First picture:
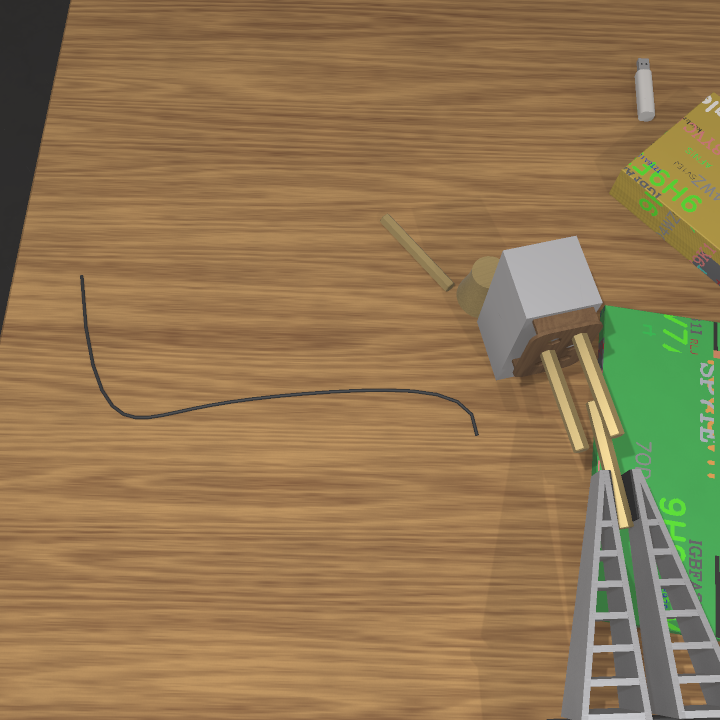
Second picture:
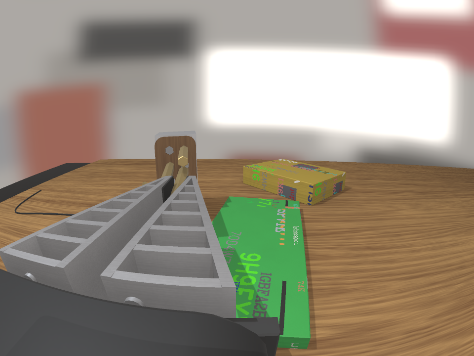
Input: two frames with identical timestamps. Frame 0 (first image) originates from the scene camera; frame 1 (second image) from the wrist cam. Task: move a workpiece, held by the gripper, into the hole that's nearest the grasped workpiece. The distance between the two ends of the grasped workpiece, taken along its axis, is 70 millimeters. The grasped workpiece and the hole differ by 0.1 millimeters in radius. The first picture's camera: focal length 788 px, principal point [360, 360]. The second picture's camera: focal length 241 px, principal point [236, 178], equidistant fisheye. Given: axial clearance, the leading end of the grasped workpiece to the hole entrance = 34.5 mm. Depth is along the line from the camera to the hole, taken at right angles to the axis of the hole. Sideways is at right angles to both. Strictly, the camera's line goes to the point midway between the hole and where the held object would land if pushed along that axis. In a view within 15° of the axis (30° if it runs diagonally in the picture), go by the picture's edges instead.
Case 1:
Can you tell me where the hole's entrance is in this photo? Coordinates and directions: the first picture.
[571, 347]

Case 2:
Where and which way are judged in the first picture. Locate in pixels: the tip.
[593, 401]

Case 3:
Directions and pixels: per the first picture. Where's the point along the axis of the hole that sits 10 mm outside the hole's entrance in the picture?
[577, 363]

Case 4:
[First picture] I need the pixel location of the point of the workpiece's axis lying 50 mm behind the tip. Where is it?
[616, 490]

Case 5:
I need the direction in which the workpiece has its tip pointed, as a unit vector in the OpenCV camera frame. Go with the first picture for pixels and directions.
[-0.15, -0.94, 0.31]

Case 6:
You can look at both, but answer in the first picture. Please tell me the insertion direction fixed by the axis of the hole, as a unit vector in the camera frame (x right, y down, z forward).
[-0.23, -0.90, 0.36]

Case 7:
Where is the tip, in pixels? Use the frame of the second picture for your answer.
[184, 170]

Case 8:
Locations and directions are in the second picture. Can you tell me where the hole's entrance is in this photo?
[184, 165]

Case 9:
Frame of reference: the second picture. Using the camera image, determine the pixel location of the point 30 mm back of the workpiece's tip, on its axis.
[180, 182]

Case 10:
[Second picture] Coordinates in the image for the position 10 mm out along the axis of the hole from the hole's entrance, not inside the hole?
[184, 167]

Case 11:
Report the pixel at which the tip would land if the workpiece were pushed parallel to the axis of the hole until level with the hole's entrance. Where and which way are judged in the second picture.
[184, 162]

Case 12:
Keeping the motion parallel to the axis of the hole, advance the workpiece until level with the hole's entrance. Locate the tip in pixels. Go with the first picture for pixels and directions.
[572, 345]

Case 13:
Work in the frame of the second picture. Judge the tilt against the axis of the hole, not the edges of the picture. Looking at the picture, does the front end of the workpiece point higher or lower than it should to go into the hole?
higher

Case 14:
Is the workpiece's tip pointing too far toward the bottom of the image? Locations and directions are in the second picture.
No

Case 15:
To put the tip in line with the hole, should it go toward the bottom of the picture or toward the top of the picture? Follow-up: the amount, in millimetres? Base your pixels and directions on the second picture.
down, 3 mm

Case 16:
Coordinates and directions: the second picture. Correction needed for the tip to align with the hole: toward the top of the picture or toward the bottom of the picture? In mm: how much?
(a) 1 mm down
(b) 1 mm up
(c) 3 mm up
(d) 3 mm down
d

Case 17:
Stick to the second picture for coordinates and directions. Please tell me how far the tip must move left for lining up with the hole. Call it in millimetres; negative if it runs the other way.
0

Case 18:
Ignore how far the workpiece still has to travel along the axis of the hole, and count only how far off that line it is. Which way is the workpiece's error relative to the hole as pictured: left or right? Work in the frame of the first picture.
Right
